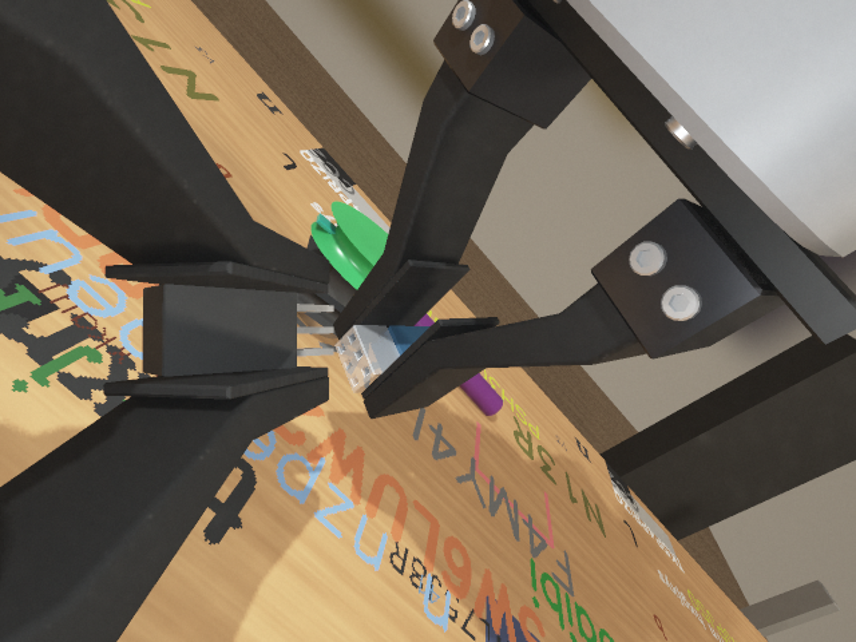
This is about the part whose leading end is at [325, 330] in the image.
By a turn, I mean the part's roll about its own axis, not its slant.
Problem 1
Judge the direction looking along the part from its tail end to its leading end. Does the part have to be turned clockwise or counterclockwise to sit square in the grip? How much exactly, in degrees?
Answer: 0°
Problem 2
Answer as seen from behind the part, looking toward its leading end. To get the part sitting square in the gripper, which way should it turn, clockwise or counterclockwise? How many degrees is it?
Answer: 0°
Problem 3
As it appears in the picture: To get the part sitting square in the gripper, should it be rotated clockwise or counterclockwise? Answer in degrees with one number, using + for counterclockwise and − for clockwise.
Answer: 0
